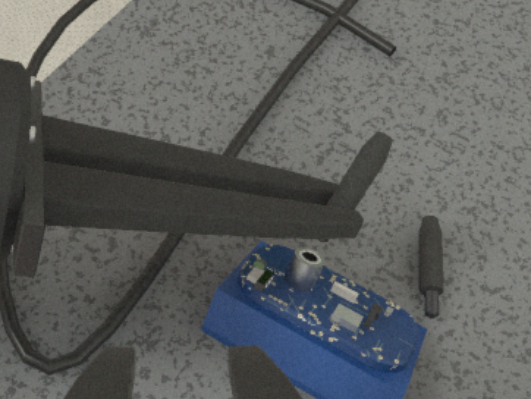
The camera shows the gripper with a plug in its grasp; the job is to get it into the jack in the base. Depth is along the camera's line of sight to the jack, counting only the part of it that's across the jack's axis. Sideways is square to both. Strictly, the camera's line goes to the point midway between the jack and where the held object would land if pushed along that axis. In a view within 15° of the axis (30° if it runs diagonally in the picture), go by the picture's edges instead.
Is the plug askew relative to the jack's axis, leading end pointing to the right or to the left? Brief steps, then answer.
Leading end at (320,239)
30 mm back along its center line: (361,173)
If it were straight, that would be at (352,170)
The difference has a component of 9.3 px to the right
At about 2.91 px/mm, that's 9.3 / 2.91 = 3.2 mm
Its rear end leans asin(3.2 / 30) = 6° that way, so its leading end points to the left
So: Left
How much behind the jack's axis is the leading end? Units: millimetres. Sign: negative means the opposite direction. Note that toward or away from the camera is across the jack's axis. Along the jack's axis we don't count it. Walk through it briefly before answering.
Leading end at (320,239), jack at (310,256)
Gap along the axis ≈ 8.6 mm
Pushed straight in, it lands at (312,257)
Its miss has a component of 0.7 px away from the viewer
Scale that way ≈ 1.34 px/mm
Offset = 0.7 / 1.34 = 0.5 mm
So: +0.5
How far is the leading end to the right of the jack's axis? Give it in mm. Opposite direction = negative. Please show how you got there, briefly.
Leading end at (320,239), jack at (310,256)
Gap along the axis ≈ 8.6 mm
Pushed straight in, it lands at (312,257)
Its miss has a component of 1.9 px to the right
Scale that way ≈ 2.7 px/mm
Offset = 1.9 / 2.7 = 0.7 mm
So: +0.7
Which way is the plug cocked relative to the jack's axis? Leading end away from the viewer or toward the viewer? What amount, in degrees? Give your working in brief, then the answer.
If it were straight, the plug would be seen about 61° from end-on
It's seen about 65° from end-on
Its rear end leans 65 - 61 = 4° away from the viewer, so its leading end points toward the viewer
So: 4° toward
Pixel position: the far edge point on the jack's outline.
(311,253)
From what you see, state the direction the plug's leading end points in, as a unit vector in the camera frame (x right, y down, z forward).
[-0.39, 0.79, 0.47]
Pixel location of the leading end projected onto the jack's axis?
(318,238)
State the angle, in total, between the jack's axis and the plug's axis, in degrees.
7
